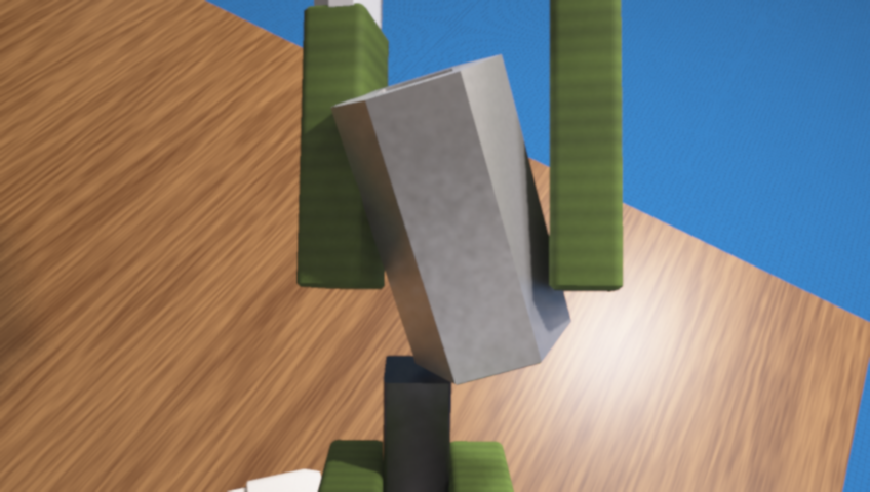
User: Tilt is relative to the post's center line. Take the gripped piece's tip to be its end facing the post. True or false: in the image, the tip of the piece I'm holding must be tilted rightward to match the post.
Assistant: False

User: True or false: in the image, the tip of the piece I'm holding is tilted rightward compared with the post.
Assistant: True

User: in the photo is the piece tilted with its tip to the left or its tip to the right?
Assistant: right

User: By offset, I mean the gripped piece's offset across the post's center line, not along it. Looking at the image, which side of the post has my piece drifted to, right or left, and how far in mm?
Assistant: Right, 10.6 mm

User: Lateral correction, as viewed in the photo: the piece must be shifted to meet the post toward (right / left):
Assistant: Left
